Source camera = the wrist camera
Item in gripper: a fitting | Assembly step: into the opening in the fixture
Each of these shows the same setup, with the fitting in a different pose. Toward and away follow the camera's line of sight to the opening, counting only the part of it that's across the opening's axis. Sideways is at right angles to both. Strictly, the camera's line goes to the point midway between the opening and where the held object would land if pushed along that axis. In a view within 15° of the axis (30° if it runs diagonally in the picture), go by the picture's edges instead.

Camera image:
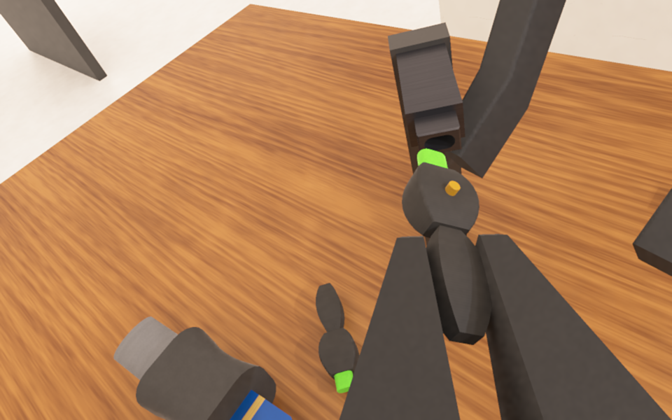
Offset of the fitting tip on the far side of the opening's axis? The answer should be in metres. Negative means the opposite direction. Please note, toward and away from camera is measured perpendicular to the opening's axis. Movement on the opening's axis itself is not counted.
-0.0041
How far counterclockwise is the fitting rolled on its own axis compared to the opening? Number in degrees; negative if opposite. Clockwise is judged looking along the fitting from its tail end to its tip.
-34
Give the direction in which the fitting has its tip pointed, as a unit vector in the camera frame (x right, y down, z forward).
[0.00, -0.74, 0.67]

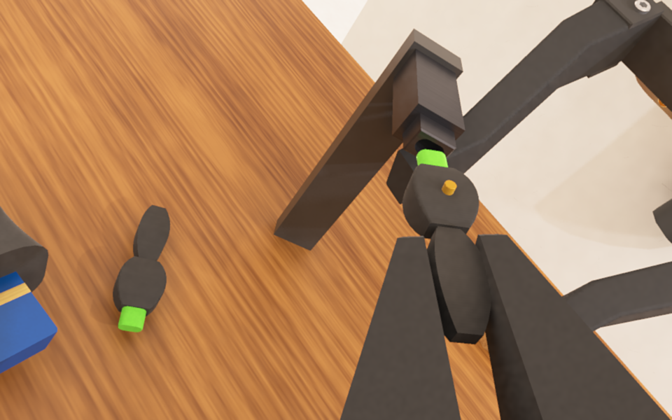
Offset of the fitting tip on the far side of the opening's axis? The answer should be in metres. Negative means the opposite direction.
-0.0016
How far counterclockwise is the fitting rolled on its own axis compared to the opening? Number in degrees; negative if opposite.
18
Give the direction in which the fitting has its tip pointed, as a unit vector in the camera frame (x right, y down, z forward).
[0.00, -0.74, 0.67]

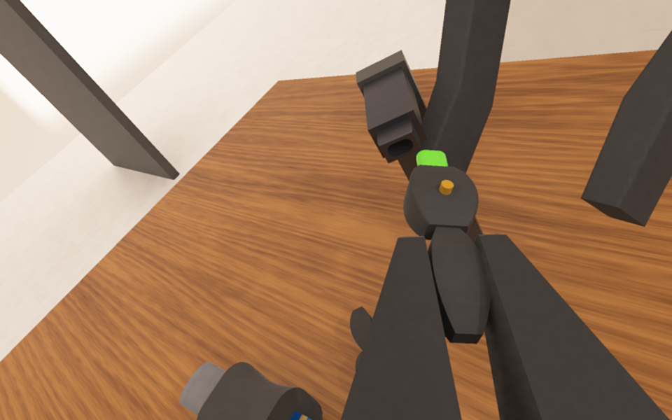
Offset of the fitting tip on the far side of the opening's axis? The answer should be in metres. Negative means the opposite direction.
-0.0105
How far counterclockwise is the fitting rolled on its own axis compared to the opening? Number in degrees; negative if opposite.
-32
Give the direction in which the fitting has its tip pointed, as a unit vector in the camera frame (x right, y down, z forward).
[0.00, -0.74, 0.67]

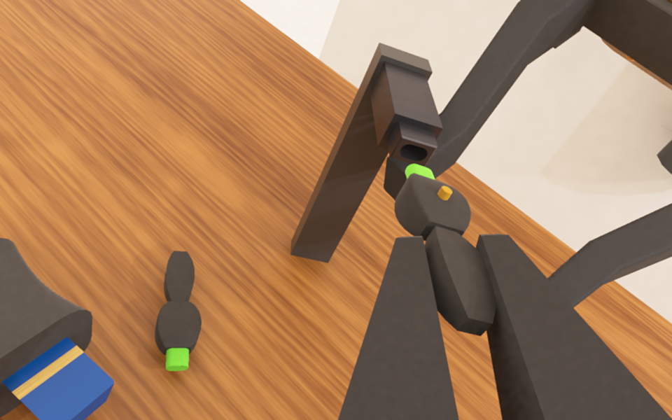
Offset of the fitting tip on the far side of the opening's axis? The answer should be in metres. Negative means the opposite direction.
-0.0037
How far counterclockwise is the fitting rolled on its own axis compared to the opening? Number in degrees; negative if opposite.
-3
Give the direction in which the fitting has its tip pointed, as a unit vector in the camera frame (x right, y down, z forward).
[-0.06, -0.61, 0.79]

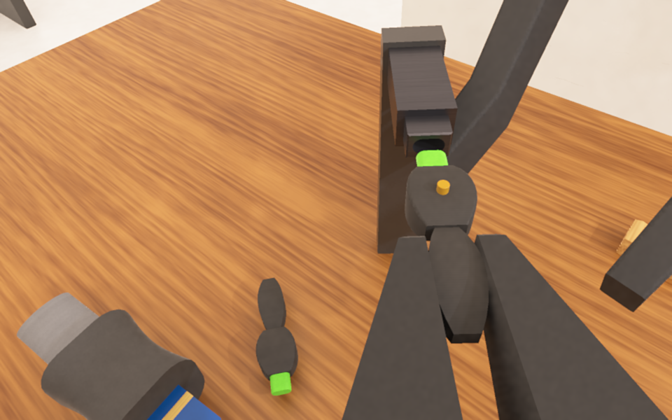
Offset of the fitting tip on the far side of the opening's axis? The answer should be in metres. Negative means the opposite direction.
0.0000
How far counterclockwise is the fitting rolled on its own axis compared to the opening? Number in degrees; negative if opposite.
0
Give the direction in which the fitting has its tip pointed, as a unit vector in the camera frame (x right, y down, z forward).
[0.00, -0.74, 0.67]

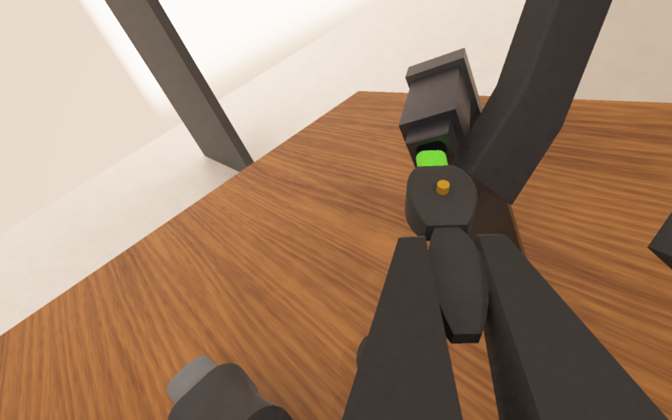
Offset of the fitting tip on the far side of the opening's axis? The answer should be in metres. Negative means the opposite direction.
0.0002
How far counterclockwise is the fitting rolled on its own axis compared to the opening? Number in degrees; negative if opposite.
-23
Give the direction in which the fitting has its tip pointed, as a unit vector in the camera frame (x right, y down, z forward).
[0.00, -0.74, 0.67]

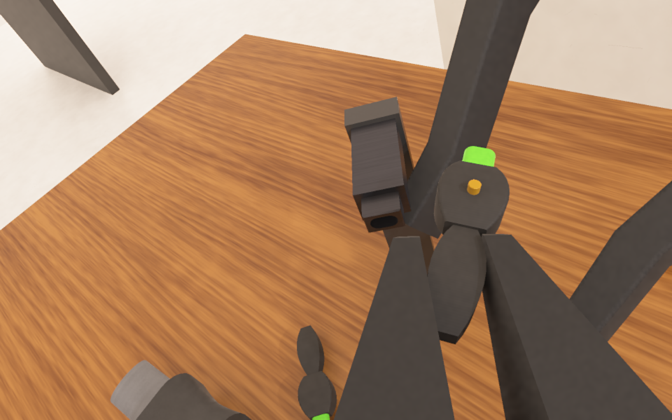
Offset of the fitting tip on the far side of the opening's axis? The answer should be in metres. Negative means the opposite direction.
-0.0209
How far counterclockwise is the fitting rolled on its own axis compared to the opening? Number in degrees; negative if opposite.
-14
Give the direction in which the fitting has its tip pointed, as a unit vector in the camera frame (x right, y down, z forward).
[0.31, -0.75, 0.58]

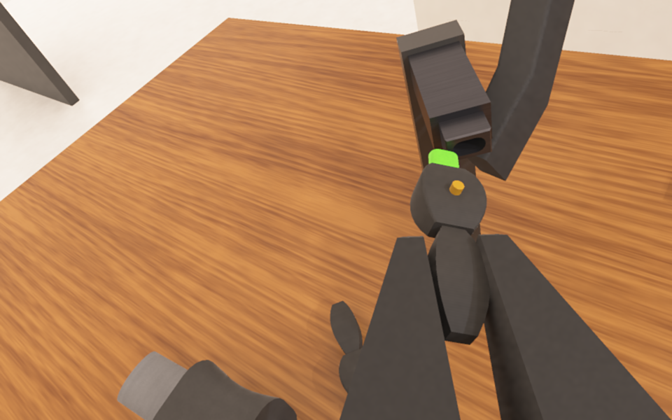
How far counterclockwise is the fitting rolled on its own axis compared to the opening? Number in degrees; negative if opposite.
-26
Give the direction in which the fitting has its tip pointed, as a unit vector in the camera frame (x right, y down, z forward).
[0.09, -0.74, 0.66]
